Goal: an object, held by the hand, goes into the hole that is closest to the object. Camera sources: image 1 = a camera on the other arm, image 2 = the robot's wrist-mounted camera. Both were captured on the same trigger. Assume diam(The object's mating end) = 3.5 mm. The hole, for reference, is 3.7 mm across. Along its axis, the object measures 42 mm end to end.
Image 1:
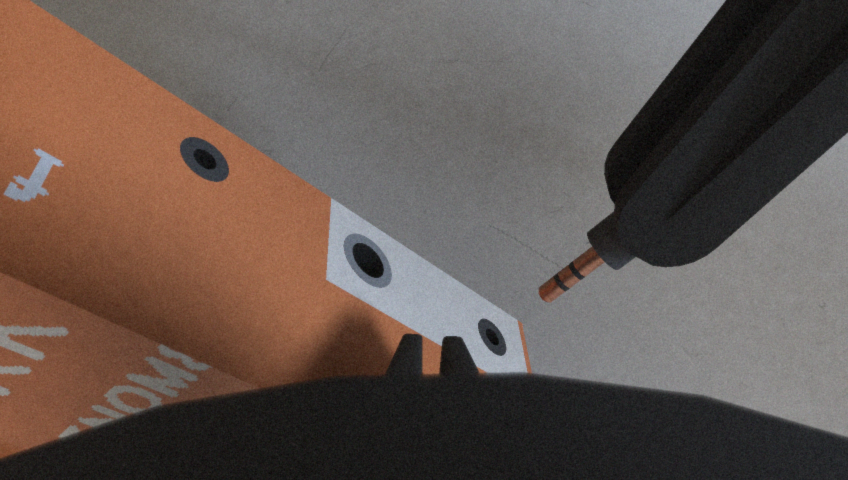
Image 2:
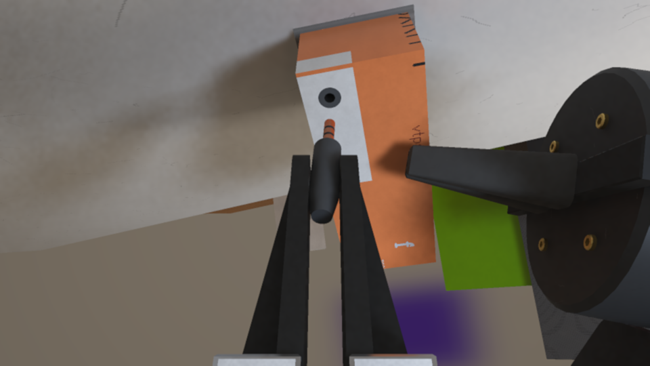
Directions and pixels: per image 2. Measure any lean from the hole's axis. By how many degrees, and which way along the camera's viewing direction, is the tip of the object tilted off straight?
3° toward the camera

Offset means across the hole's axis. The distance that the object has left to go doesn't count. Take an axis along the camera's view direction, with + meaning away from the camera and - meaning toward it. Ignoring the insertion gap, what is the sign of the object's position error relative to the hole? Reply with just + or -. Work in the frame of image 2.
+

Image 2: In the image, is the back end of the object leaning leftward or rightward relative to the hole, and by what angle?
Leftward, 3°

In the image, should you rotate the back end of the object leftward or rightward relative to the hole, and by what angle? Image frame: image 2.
Rightward, 3°
